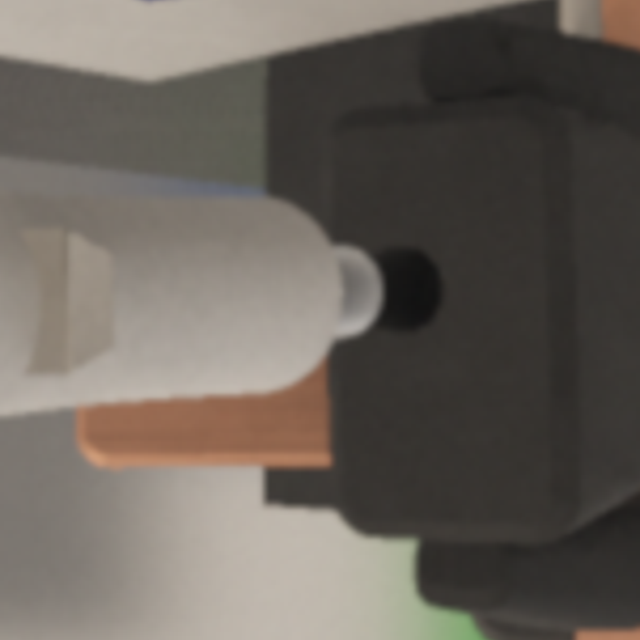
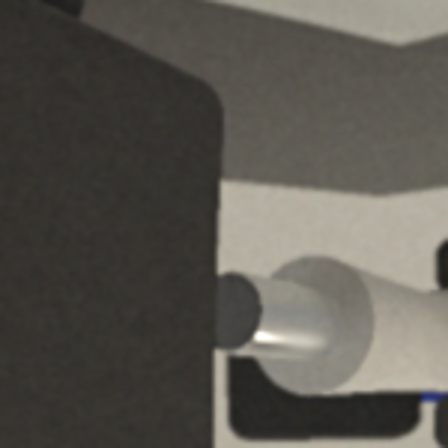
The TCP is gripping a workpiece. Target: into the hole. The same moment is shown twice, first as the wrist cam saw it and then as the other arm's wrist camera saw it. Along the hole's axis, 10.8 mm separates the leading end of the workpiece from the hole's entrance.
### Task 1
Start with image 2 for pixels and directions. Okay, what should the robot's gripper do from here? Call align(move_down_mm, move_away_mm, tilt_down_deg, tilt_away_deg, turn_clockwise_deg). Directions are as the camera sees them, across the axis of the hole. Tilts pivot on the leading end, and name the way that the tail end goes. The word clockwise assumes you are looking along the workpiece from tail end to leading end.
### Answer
align(0.0, 0.0, 0, 0, 0)
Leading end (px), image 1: x=341, y=291
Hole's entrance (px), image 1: x=401, y=288
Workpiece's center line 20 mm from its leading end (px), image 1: x=194, y=296
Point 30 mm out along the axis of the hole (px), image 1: x=201, y=295
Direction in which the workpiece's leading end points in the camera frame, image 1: [0.33, -0.01, 0.94]
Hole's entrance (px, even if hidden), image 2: x=140, y=298
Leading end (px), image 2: x=228, y=311
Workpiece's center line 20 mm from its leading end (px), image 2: x=348, y=330
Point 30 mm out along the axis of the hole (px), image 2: x=344, y=329
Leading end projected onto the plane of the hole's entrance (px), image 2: x=140, y=298
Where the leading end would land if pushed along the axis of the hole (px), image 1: x=401, y=288
